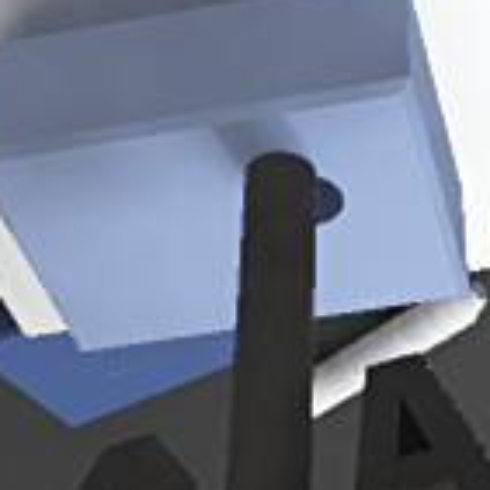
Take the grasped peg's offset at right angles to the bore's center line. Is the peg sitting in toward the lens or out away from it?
in
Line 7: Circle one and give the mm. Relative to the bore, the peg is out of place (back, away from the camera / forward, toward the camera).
Forward, toward the camera, 4 mm
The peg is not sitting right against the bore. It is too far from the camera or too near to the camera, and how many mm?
Too near to the camera, by 4 mm.
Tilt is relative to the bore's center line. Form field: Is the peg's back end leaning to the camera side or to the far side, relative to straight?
The back end leans 1.7° to the far side.
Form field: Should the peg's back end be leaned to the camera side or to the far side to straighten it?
The back end should be leaned 1.7° to the camera side.
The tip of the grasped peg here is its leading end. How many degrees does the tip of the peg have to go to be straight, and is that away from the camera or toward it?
1.7°, away from the camera
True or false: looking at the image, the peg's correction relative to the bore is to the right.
True
